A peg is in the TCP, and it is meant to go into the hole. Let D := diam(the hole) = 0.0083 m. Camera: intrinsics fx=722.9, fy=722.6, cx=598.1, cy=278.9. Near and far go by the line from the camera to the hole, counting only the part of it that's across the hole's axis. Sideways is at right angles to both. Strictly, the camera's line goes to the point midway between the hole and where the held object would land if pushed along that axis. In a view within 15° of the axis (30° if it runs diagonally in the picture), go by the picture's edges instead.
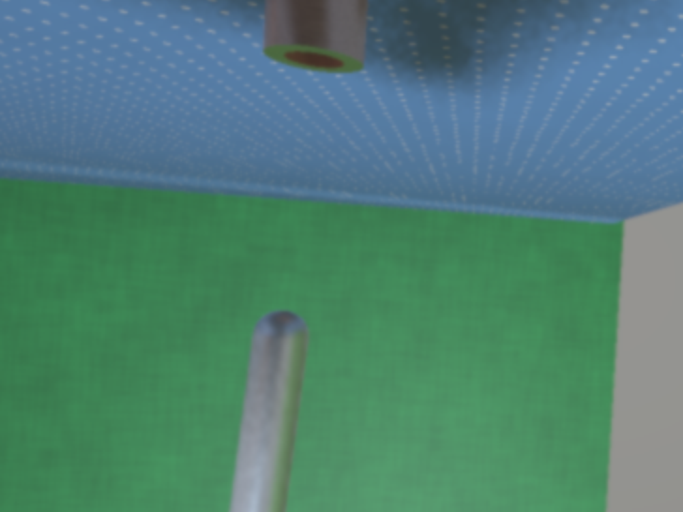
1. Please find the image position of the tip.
(284, 310)
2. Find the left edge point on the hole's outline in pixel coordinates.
(283, 55)
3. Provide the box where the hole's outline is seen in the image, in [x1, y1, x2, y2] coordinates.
[283, 51, 344, 68]
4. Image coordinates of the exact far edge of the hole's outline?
(313, 66)
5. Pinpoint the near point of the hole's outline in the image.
(315, 52)
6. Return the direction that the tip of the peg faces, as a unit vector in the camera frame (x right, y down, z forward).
[0.14, -0.99, -0.03]
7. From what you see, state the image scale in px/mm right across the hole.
7.5
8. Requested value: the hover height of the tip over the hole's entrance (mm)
36.4
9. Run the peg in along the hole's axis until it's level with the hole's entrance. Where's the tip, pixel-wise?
(299, 49)
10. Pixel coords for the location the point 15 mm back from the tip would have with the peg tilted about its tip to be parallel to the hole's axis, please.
(278, 418)
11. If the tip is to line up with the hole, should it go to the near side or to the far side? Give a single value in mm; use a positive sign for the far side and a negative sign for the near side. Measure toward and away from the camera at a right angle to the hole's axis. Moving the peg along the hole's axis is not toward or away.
4.5
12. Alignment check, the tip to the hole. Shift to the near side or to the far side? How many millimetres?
4.5 mm to the far side
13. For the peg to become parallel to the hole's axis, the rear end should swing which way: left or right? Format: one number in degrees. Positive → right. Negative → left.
4
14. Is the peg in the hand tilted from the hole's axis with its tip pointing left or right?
Right
